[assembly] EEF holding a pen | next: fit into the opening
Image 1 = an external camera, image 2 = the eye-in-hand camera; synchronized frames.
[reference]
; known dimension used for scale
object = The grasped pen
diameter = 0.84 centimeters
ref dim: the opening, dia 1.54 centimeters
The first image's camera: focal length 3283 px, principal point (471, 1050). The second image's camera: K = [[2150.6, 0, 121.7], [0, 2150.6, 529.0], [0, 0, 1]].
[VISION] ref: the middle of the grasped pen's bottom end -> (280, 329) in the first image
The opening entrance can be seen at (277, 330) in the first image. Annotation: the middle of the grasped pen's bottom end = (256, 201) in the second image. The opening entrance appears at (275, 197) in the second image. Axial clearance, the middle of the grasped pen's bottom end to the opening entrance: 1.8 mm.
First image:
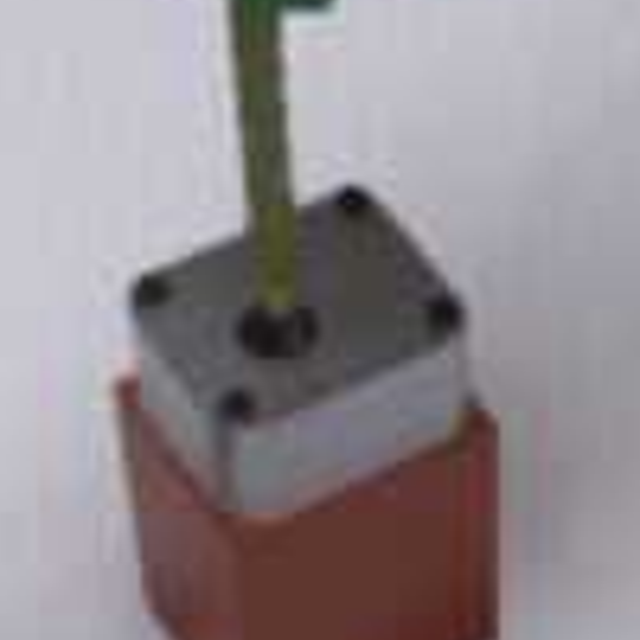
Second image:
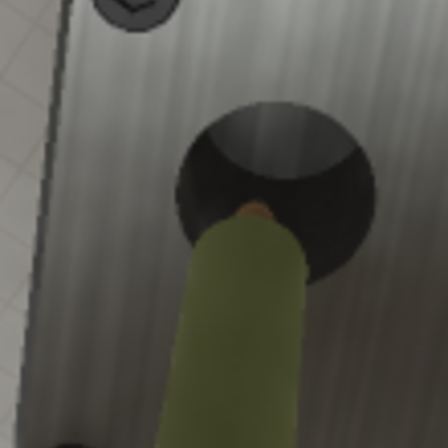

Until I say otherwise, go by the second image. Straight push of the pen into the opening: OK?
Yes. It's lined up and straight, so guide it straight in.

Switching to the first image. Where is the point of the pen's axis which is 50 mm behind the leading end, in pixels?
(262, 119)

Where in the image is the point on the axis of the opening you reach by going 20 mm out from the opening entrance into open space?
(270, 250)

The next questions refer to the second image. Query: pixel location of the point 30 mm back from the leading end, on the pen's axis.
(234, 376)

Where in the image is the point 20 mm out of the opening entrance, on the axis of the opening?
(264, 305)

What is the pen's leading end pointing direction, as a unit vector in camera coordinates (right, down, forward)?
[0.10, -0.50, 0.86]

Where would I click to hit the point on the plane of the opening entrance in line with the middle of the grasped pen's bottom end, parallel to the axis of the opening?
(257, 193)

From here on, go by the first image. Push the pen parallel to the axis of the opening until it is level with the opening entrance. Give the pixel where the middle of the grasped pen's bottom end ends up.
(280, 336)
